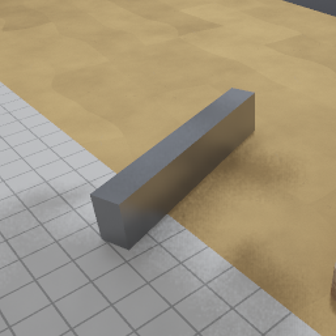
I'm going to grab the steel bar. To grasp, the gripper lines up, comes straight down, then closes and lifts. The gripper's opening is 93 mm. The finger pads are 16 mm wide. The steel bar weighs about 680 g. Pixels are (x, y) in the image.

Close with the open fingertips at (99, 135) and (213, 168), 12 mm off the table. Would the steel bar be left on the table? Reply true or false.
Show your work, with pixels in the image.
Way in: clear.
The fingers overlap it by 19 mm from their tips.
Width at the pads: 19 mm
Once gripped, the pads press on it head-on.
Weight: about 680 g
Center of mass: (188, 155), 1 mm horizontally from the middle of where it's gripped
The pads can hold that.
Answer: false
